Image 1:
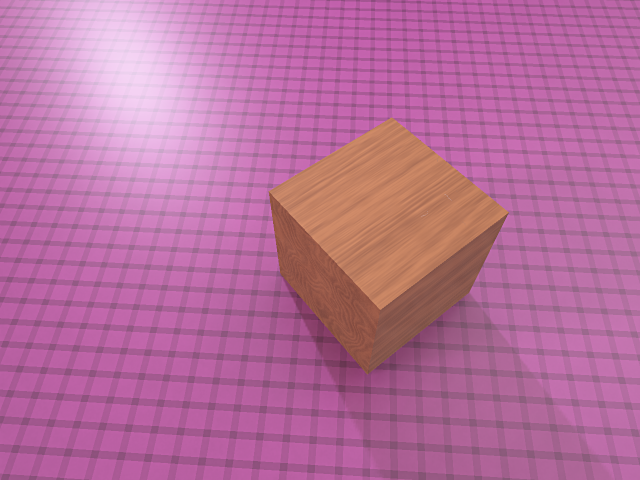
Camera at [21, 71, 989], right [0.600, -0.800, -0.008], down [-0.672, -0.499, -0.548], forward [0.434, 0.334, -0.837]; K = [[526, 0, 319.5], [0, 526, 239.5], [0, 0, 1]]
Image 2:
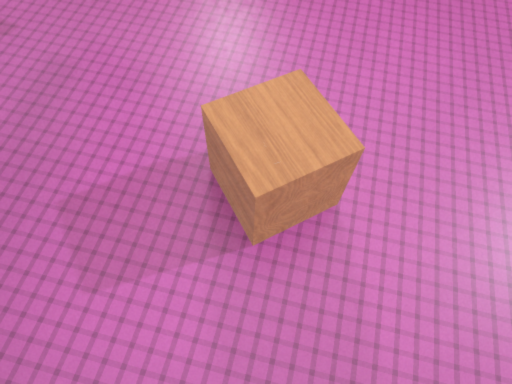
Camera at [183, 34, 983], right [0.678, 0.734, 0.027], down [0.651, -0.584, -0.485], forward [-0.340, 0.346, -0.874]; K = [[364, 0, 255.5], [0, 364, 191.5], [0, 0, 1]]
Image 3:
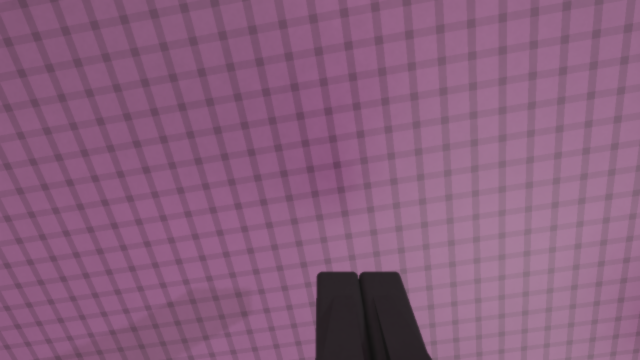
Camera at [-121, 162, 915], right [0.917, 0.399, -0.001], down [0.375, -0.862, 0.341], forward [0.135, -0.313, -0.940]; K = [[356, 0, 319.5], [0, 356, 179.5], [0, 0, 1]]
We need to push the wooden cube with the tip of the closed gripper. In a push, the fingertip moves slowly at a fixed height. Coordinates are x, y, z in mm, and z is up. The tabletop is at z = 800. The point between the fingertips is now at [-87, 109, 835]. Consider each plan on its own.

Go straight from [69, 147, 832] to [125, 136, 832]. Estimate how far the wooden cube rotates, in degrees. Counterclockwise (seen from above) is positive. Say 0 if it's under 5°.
-49

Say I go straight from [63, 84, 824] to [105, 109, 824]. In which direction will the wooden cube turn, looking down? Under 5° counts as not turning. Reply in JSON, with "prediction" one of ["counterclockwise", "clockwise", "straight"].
{"prediction": "straight"}

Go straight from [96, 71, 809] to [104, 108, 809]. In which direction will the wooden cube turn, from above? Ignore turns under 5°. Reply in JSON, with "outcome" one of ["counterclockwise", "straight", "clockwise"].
{"outcome": "clockwise"}

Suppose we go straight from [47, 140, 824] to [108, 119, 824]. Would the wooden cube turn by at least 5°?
No

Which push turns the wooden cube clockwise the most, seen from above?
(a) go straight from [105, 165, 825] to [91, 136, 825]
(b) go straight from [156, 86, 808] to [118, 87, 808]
(b)
